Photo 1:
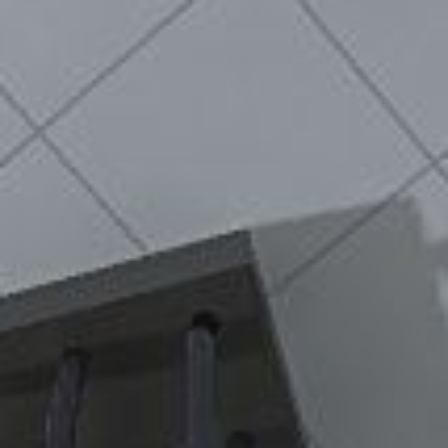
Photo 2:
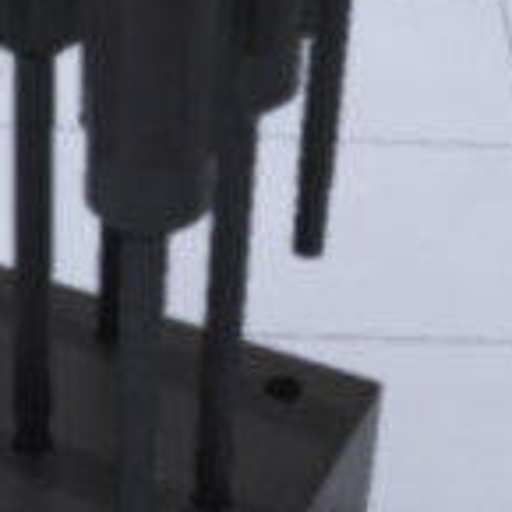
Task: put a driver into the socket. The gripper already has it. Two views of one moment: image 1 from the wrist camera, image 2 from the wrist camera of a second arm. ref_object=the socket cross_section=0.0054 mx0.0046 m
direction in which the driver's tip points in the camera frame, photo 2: [-0.11, 0.77, 0.63]
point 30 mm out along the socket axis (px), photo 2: [302, 190]

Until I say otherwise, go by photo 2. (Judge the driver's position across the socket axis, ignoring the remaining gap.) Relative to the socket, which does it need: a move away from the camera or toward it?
toward

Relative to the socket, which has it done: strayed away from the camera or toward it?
away
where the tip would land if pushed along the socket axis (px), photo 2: [295, 371]
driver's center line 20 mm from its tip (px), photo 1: [200, 382]
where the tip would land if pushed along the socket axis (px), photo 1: [199, 304]
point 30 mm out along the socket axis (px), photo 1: [205, 385]
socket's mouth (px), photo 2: [283, 388]
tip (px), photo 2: [307, 250]
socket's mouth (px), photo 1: [204, 324]

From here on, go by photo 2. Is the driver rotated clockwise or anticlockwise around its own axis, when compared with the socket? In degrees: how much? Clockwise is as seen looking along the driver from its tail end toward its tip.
Can't tell exactly from this view: probably between 21° clockwise and 14° anticlockwise. A closer look or another angle would help.
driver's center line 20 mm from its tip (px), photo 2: [321, 110]
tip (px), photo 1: [199, 339]
